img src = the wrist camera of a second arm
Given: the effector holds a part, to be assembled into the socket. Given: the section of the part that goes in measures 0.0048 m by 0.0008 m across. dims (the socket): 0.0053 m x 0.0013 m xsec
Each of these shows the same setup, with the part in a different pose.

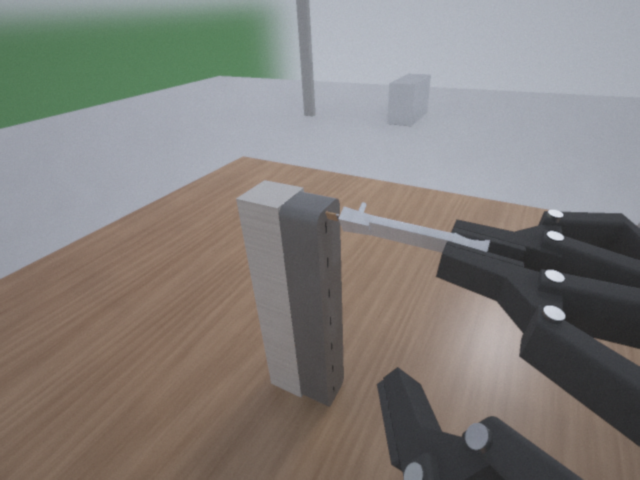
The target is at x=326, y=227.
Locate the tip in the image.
x=327, y=215

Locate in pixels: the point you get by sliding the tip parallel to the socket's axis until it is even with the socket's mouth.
x=325, y=214

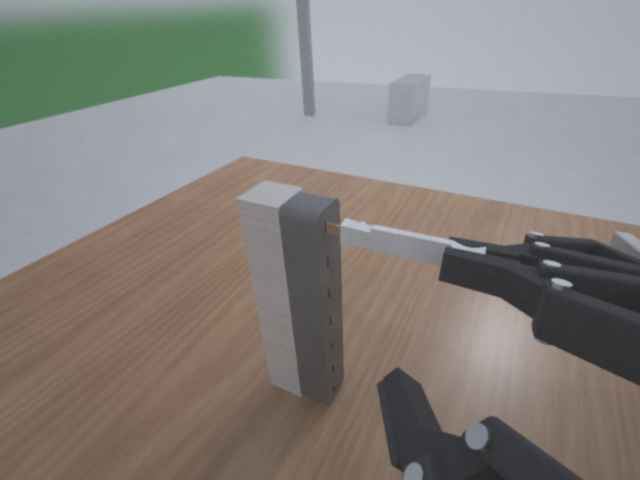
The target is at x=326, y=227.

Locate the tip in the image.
x=326, y=227

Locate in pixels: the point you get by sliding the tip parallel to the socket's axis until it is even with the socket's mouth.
x=326, y=227

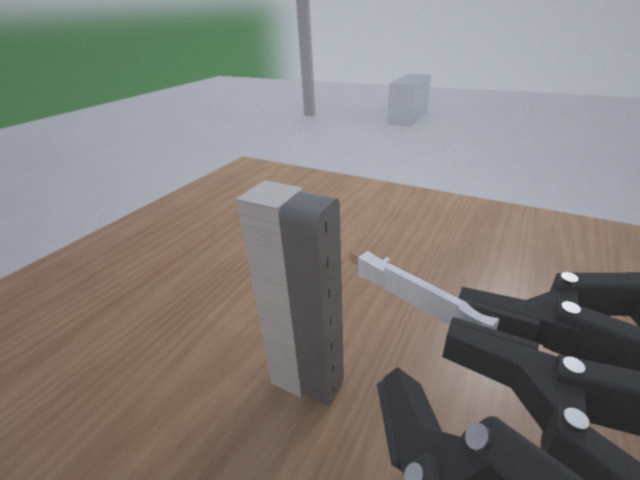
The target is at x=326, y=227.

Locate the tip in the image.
x=349, y=256

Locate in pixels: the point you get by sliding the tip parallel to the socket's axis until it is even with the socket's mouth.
x=326, y=250

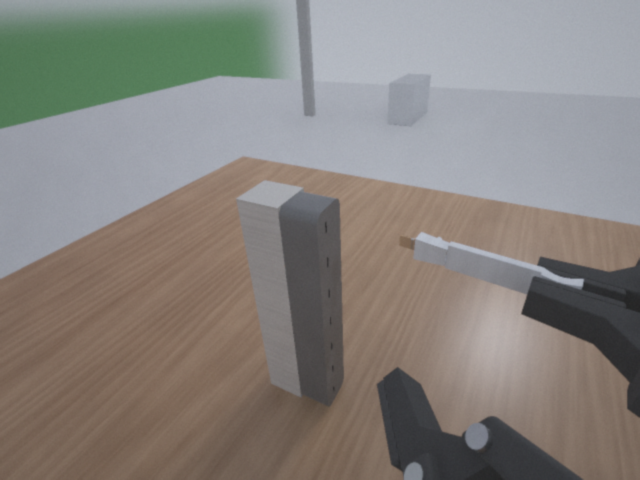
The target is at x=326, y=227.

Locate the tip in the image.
x=399, y=240

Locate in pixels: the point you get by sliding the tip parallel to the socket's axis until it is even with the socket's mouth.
x=334, y=225

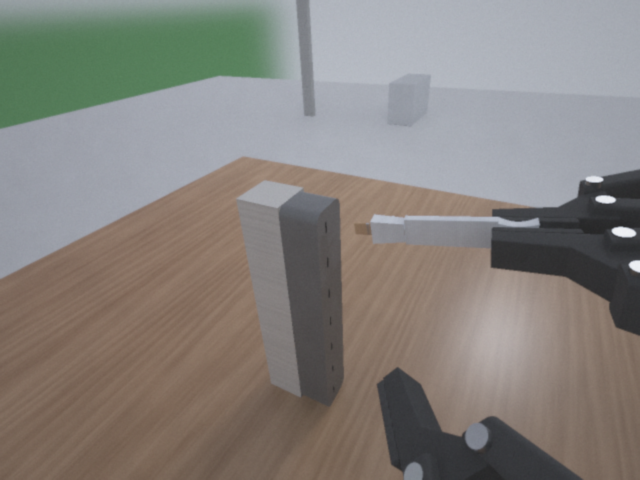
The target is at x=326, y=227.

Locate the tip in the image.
x=355, y=228

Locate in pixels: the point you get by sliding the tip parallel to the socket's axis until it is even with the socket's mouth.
x=321, y=220

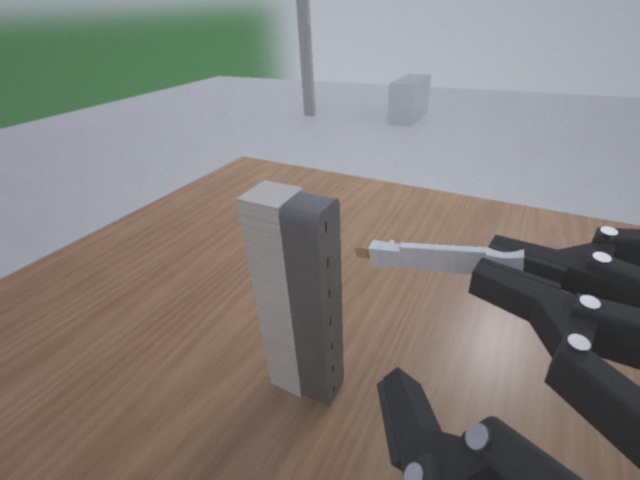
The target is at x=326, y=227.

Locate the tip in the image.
x=355, y=252

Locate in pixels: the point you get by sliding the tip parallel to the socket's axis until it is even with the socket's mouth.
x=327, y=244

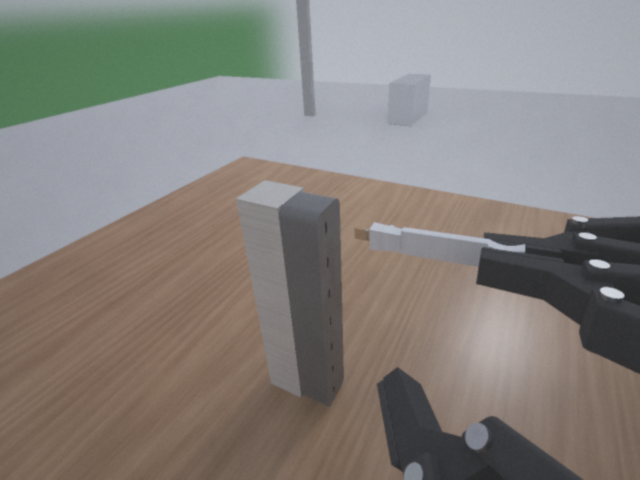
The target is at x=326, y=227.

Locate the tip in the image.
x=354, y=233

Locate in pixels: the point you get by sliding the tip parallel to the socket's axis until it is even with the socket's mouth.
x=328, y=227

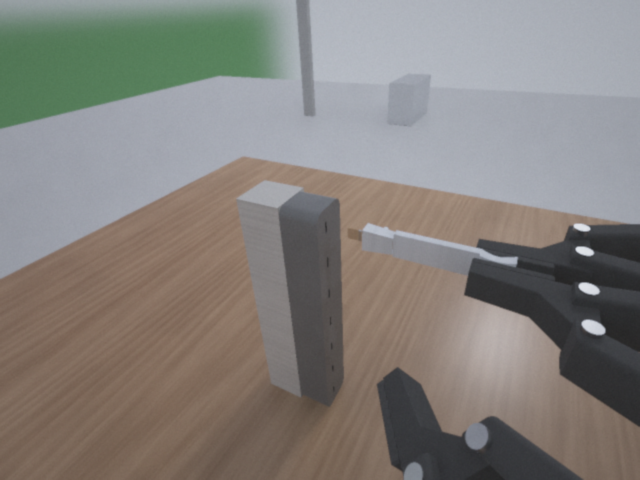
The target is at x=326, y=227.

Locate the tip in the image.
x=348, y=232

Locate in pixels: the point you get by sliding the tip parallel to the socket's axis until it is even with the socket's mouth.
x=326, y=227
